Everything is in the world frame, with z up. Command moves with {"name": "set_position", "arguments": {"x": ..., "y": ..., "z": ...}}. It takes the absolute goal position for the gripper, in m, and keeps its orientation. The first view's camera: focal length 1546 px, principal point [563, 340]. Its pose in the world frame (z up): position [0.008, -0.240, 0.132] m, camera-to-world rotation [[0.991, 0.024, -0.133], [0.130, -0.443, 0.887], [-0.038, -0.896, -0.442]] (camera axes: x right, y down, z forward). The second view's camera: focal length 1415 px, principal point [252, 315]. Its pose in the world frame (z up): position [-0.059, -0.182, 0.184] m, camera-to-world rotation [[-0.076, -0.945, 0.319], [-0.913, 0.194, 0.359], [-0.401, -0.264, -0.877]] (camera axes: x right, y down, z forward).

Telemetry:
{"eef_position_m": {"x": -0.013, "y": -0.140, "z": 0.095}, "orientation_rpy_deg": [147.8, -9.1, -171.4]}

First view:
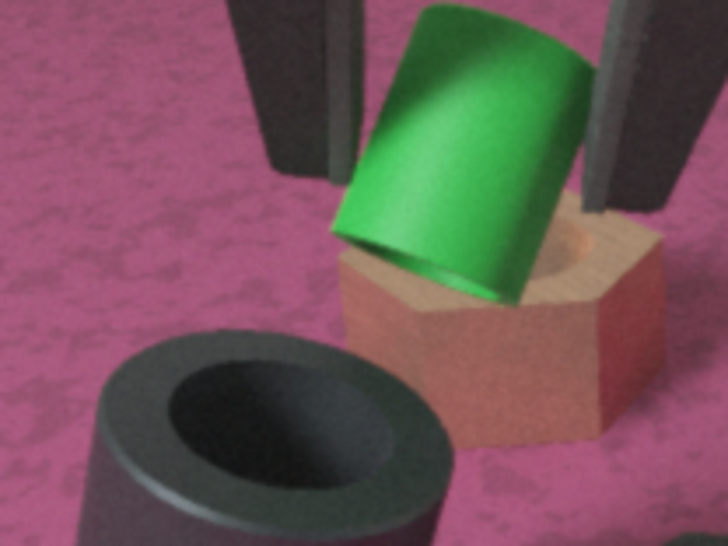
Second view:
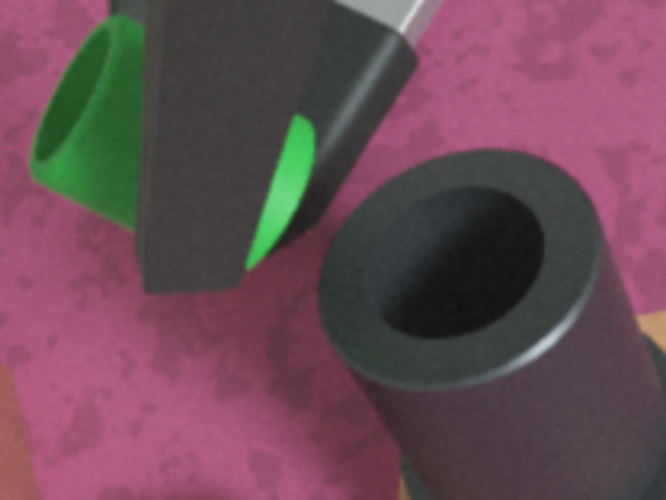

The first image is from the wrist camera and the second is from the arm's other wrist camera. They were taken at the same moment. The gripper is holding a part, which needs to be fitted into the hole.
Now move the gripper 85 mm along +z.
{"name": "set_position", "arguments": {"x": -0.013, "y": -0.140, "z": 0.180}}
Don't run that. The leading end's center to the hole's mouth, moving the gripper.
{"name": "set_position", "arguments": {"x": -0.020, "y": -0.153, "z": 0.090}}
